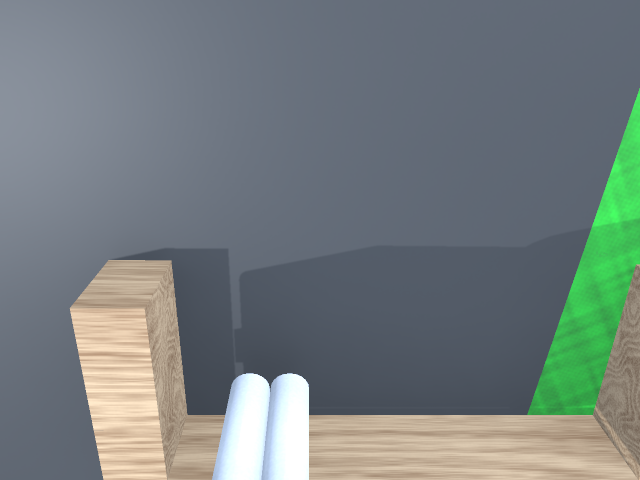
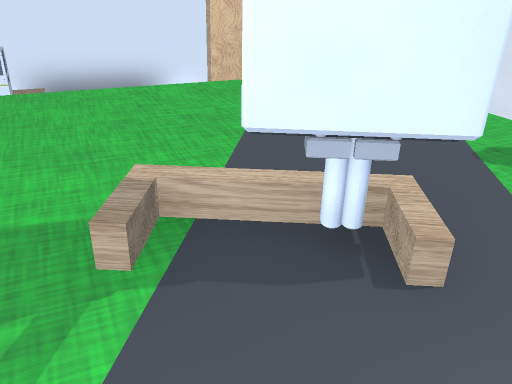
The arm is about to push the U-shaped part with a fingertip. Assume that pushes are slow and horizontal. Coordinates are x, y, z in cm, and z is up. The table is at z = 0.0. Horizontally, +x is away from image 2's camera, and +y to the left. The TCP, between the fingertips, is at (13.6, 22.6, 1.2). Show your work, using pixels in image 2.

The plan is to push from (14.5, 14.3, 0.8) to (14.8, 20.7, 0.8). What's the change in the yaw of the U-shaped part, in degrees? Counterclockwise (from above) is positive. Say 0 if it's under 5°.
Center of mass: (270, 206)
Path: (485, 223) to (369, 218)
The line of the push goes through the center of mass.
That leaves almost no lever to turn it.
Answer: 0
